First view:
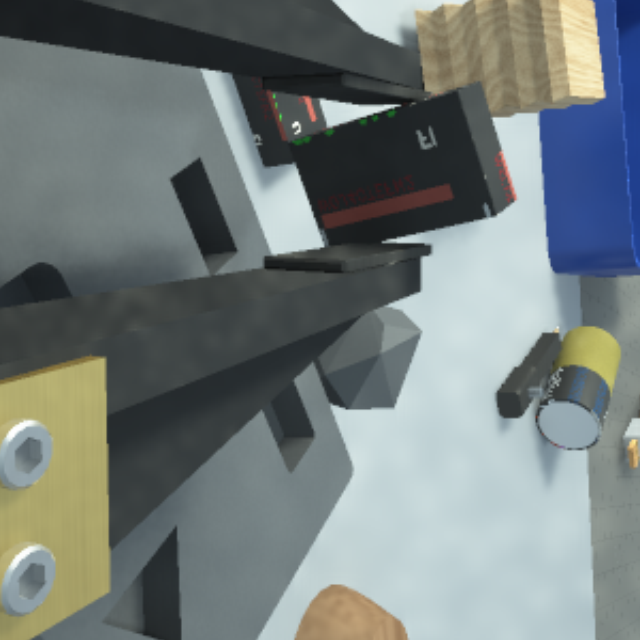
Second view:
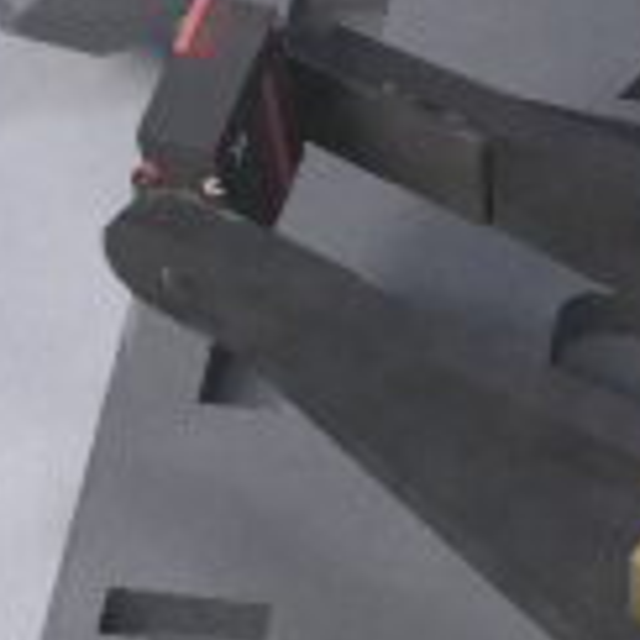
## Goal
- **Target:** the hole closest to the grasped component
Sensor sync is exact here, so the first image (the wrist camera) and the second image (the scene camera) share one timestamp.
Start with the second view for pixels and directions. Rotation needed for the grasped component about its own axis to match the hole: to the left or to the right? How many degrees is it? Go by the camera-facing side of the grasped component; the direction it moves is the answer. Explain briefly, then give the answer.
Across its tip, its midline runs from (200, 206) to (275, 227)
Matched to the hole, that would run from (198, 212) to (277, 221)
So it's rolled about 10° to the left
Final answer: right, 10°
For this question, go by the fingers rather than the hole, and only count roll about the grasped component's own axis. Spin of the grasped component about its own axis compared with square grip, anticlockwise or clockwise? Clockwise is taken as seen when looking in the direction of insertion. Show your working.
Across its tip, its midline runs from (200, 206) to (275, 227)
Square in the fingers, that would run from (205, 198) to (270, 235)
So it's rolled about 15° anticlockwise
Final answer: anticlockwise
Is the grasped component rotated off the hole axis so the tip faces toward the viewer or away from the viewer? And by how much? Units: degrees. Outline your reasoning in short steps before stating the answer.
If it were straight, the grasped component would be seen about 38° from end-on
It's seen about 31° from end-on
Its back end leans 38 - 31 = 7° toward the viewer, so its tip points away from the viewer
Final answer: away, 7°
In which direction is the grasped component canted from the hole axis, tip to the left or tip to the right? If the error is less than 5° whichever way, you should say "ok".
ok
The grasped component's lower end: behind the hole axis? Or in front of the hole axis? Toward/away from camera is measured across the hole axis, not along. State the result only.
in front
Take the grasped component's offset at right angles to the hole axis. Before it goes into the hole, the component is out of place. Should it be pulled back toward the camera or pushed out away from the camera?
Pushed out
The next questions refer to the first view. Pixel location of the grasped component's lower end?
(321, 191)
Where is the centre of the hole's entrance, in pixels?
(205, 217)
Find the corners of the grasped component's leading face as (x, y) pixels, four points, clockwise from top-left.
(287, 142), (316, 131), (353, 236), (326, 253)
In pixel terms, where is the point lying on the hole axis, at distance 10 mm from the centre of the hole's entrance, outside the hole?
(253, 211)
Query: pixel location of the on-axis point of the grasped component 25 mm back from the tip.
(462, 154)
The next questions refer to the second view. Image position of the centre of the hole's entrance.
(255, 337)
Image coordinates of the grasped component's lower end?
(237, 217)
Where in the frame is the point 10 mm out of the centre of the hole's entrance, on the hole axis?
(245, 281)
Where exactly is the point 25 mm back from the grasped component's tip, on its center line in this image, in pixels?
(211, 91)
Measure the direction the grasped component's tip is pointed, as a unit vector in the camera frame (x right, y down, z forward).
[0.06, 0.50, 0.86]
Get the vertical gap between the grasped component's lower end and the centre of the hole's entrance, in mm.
24.5 mm
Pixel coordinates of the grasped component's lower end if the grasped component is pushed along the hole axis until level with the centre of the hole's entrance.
(262, 356)
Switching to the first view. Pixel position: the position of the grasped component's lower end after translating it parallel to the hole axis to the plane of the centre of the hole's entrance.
(196, 207)
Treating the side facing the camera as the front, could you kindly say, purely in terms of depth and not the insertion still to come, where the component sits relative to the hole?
In front of it
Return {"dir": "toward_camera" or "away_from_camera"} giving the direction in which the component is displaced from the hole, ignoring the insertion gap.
{"dir": "toward_camera"}
